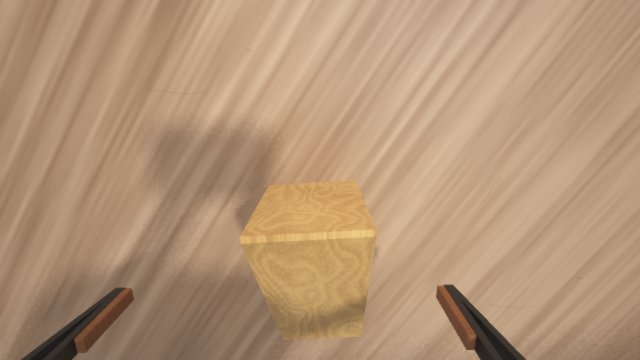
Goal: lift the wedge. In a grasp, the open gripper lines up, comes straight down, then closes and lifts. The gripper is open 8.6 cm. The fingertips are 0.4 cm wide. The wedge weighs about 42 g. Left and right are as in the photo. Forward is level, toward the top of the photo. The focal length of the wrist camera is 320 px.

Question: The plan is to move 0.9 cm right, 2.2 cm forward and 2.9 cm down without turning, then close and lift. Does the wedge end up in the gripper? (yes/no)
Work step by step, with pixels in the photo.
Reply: Open fingertips: (196, 190) and (439, 188)
Their height above the table: 1.8 cm
Way in: clear.
The fingers overlap it by 3.2 cm from their tips.
They meet a corner or a slope.
That's too steep for friction to hold.
Answer: no

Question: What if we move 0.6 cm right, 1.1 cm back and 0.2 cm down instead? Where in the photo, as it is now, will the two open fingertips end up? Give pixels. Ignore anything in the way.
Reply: (161, 321) and (448, 318)

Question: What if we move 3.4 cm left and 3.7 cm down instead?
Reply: (101, 237) and (317, 235)

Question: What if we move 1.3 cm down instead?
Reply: (156, 269) and (421, 266)
